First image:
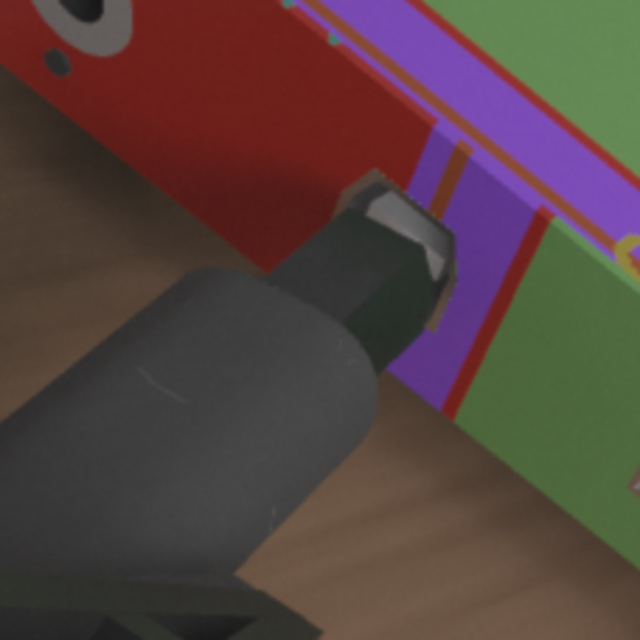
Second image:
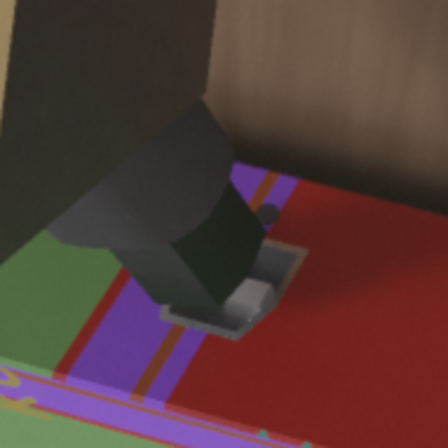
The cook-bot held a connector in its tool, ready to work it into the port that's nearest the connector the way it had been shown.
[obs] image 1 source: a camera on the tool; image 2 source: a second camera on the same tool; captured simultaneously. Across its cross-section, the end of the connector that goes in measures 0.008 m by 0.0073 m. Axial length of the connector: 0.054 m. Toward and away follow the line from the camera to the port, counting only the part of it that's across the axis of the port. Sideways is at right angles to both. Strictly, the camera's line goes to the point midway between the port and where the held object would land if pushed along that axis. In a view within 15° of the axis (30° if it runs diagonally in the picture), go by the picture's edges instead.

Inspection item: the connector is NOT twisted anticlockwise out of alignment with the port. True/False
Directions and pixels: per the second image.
False
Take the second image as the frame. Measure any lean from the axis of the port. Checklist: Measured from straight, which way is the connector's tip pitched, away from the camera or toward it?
The tip is pitched 6° toward the camera.
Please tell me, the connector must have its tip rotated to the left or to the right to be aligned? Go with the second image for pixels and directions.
To the left.
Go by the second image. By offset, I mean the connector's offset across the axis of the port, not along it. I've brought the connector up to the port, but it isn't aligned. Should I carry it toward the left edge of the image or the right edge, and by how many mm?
The right edge, 0.9 mm
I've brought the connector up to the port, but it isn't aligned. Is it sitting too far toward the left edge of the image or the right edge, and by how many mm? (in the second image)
The left edge, 0.9 mm
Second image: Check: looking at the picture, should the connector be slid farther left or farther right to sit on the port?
Farther right
